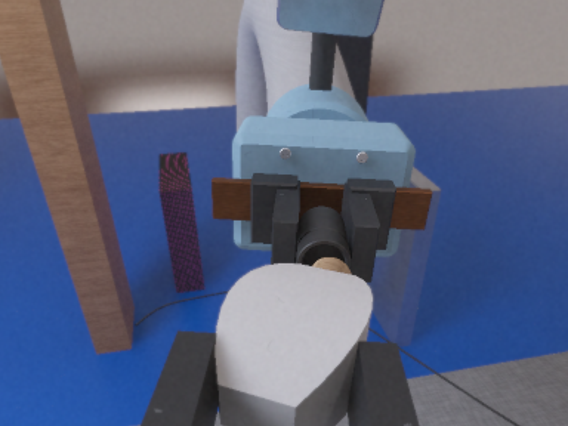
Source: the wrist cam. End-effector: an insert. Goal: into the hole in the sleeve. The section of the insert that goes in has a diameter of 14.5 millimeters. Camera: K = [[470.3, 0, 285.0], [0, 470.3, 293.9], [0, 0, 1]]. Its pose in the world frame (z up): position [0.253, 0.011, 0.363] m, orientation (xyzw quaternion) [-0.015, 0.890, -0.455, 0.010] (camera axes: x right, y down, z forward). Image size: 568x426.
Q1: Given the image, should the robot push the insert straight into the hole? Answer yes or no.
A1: No. Swing the insert's tail end 18° to the right, pivoting on its tip. Move the insert 2.5 mm to the left. Then push it straight in.

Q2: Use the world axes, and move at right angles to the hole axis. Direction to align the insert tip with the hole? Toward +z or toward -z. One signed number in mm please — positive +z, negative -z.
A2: 0.0

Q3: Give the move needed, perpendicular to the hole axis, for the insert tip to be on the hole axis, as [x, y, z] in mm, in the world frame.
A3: [2.5, 0.0, 0.0]

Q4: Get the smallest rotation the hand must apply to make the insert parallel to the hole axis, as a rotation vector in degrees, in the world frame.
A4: [2, -1, 18]
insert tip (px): (331, 274)
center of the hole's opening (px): (323, 265)
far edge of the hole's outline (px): (325, 283)
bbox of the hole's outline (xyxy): [302, 245, 345, 283]
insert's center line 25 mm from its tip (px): (310, 314)
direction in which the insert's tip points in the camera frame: [0.34, -0.52, 0.79]
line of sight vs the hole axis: 28°
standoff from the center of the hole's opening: 7.0 mm
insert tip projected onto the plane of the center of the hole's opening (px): (330, 265)
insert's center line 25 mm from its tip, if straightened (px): (335, 315)
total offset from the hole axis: 2.5 mm
